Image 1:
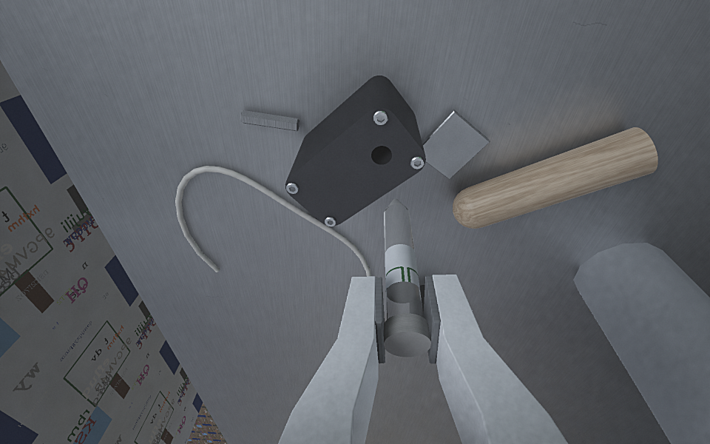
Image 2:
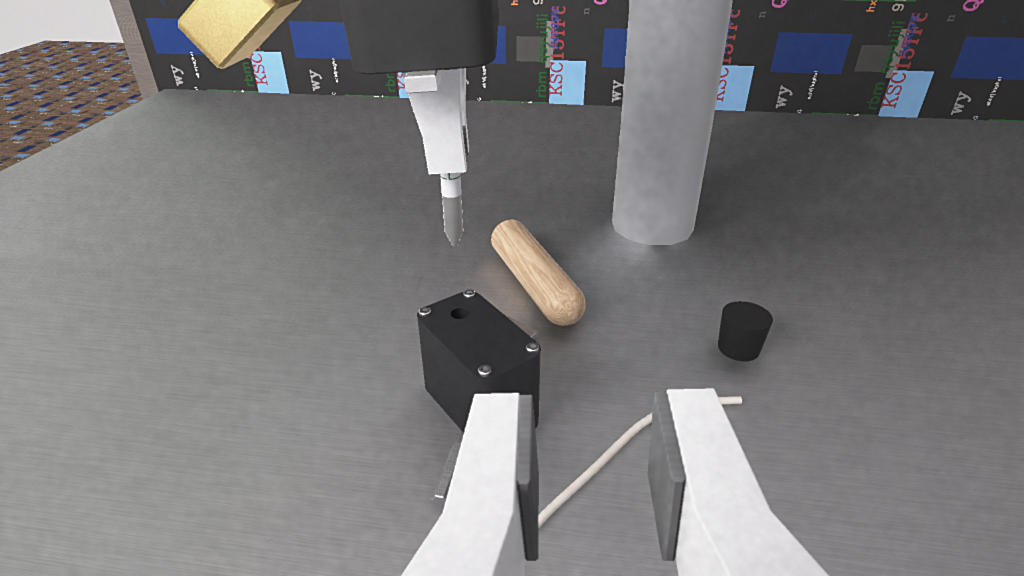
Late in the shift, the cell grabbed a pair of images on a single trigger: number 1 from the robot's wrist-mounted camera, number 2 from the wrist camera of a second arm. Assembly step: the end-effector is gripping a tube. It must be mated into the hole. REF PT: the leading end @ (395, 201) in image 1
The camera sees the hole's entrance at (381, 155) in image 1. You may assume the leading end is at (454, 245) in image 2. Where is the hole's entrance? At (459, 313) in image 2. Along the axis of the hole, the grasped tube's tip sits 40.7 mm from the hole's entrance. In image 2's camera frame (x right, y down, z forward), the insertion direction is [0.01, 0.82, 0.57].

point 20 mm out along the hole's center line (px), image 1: (382, 176)
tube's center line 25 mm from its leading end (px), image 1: (399, 244)
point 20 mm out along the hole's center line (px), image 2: (457, 283)
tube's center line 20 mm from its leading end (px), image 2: (452, 211)
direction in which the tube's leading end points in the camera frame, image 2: [0.01, 0.82, 0.57]
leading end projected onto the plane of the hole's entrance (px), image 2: (458, 308)
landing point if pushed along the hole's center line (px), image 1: (391, 153)

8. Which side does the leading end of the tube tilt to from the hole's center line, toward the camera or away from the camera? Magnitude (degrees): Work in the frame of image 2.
0 degrees

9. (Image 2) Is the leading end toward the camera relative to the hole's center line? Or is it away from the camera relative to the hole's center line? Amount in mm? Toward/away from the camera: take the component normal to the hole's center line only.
5.0 mm away
